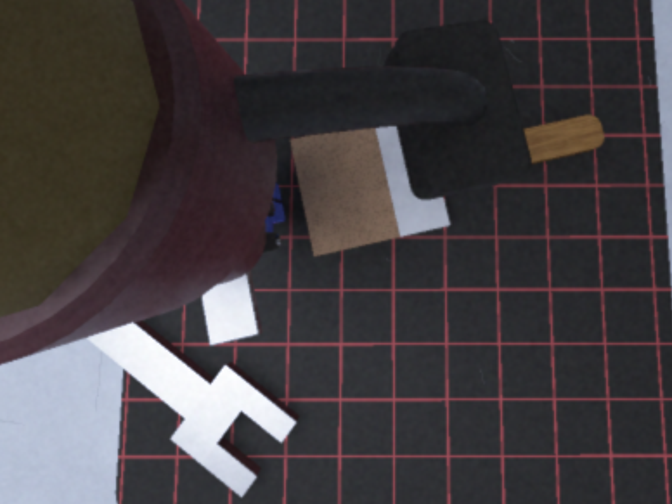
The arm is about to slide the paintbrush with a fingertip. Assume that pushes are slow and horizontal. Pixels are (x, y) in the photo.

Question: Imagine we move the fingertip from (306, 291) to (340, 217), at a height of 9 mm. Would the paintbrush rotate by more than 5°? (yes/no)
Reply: yes
